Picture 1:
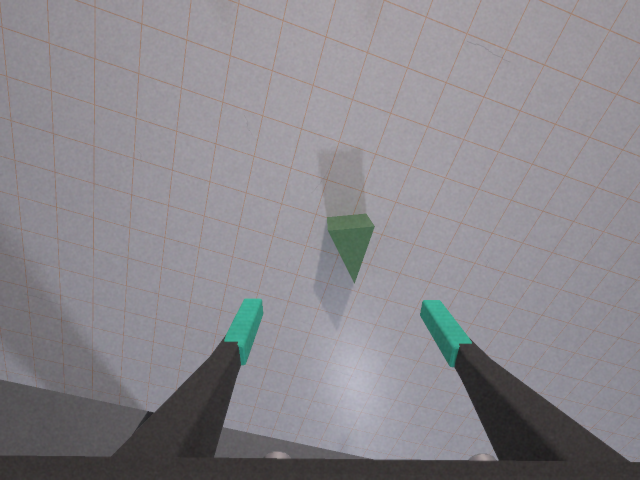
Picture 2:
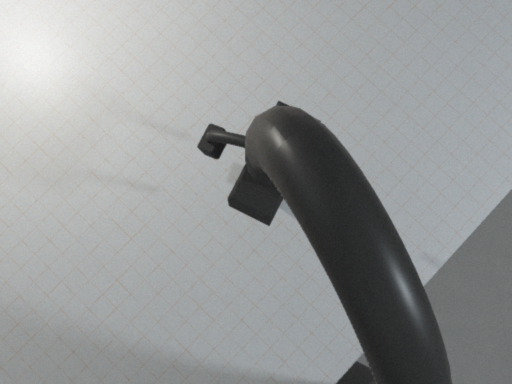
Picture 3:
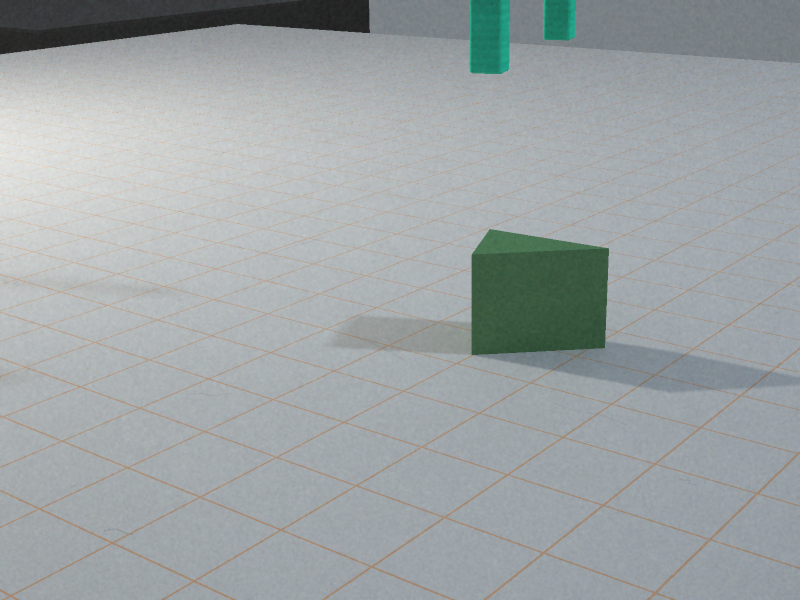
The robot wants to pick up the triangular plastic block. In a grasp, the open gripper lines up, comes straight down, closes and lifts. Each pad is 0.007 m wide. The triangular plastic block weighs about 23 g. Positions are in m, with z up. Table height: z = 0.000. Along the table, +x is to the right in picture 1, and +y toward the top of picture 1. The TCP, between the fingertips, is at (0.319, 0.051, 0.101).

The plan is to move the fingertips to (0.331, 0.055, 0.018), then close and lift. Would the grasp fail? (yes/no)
no

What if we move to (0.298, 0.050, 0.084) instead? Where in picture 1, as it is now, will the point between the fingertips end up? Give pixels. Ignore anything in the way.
(300, 289)

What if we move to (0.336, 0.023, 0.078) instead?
(365, 324)
